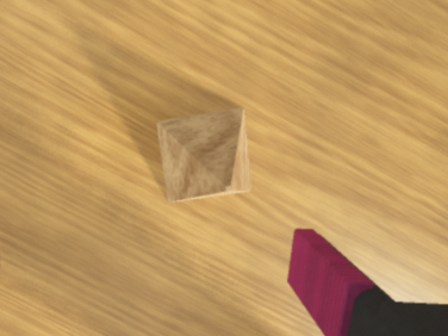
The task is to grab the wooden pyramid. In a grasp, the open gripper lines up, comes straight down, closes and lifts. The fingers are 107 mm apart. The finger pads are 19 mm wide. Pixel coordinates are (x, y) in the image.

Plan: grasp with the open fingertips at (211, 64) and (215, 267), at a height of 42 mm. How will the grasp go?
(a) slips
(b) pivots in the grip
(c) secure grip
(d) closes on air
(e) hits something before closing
c
